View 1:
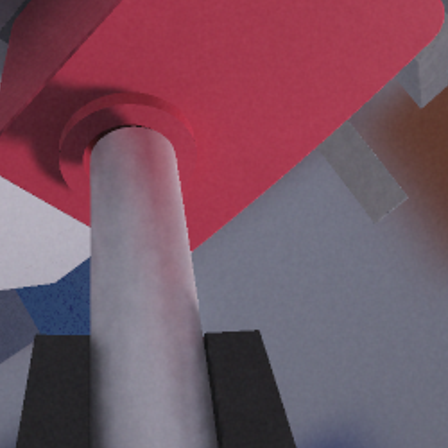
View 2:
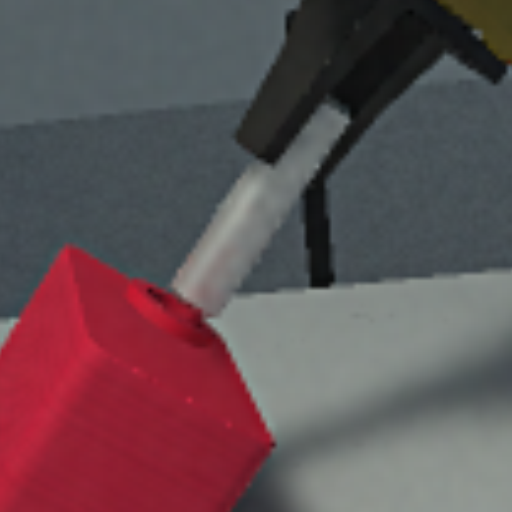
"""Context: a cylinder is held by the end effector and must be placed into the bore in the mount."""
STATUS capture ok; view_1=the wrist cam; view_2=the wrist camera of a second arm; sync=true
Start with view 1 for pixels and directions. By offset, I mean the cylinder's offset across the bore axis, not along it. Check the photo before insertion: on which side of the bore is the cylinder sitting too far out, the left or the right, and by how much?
The right, 0.7 mm
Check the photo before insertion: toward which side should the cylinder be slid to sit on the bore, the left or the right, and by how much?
The left, 0.7 mm
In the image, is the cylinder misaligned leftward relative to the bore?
No
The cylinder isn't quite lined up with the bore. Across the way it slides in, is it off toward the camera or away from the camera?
toward
